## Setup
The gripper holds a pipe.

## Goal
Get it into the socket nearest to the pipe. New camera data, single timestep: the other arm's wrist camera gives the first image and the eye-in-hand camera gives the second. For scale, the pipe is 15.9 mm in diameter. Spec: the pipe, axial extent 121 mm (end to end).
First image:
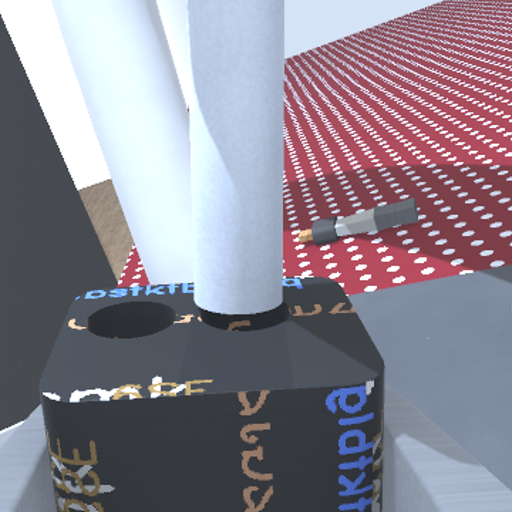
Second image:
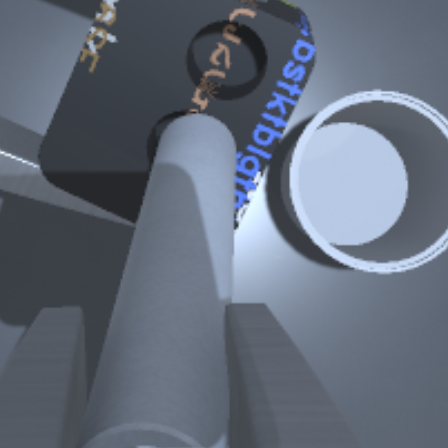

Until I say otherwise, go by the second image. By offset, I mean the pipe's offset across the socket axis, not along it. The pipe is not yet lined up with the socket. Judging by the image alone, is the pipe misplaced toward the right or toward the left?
Toward the right
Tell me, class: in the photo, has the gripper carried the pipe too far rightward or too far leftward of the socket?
It has carried it too far rightward.
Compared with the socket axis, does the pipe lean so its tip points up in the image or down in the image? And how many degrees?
Up, 3°
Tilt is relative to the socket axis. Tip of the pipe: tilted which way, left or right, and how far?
2° to the left
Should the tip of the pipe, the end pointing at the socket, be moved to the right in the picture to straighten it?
Yes
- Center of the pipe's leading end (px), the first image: [238, 299]
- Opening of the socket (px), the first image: [244, 311]
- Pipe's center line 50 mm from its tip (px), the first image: [235, 8]
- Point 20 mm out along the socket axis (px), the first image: [240, 203]
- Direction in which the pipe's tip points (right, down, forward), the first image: [0.02, 0.97, 0.25]
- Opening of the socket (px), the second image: [185, 149]
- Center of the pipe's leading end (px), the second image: [197, 151]
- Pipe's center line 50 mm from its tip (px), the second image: [183, 240]
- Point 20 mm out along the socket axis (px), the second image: [176, 173]
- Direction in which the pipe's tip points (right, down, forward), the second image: [0.13, -0.21, 0.97]
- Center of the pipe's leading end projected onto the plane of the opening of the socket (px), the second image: [197, 149]
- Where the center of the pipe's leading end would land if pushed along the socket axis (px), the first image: [238, 307]
